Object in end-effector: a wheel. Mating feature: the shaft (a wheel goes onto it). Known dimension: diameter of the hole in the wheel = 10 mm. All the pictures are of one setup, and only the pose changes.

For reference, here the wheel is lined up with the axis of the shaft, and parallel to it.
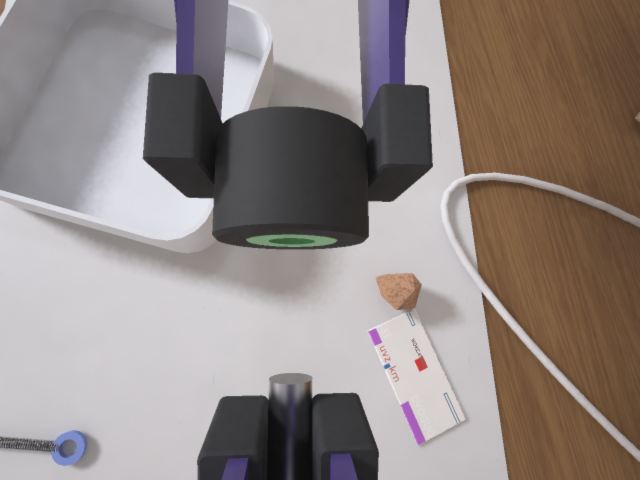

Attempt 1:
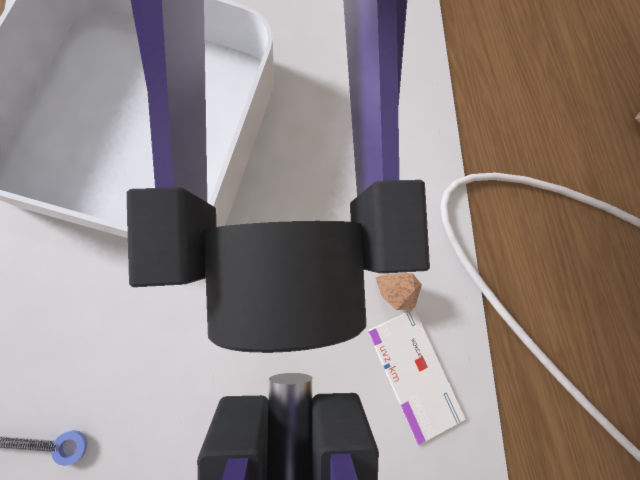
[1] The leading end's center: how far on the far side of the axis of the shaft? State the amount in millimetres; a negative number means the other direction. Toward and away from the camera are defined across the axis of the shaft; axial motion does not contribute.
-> 2.0
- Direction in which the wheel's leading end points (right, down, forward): [0.05, 1.00, -0.03]

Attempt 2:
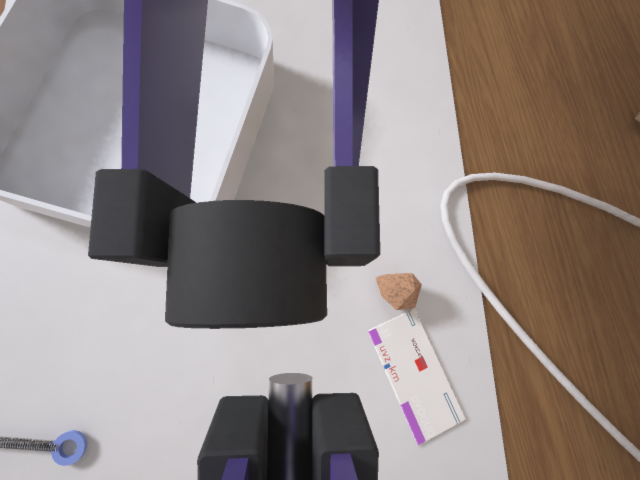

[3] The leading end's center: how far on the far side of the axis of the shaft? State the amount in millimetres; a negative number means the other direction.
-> 2.5
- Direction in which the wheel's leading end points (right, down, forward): [0.02, 0.99, -0.15]

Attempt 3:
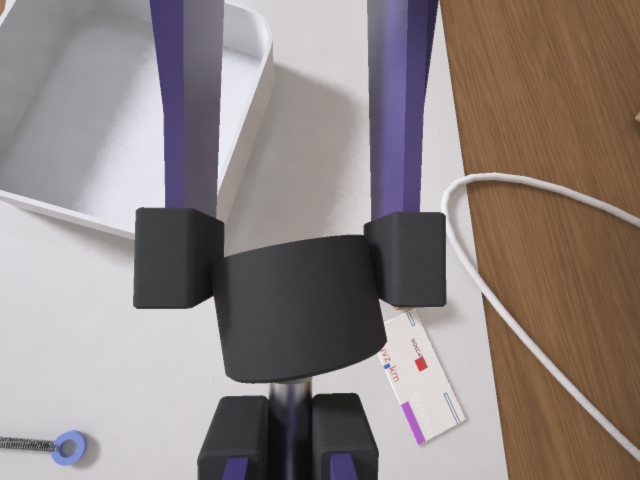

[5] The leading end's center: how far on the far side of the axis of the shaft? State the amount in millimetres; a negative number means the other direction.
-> -0.3
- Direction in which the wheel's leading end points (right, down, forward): [0.19, 0.98, -0.12]
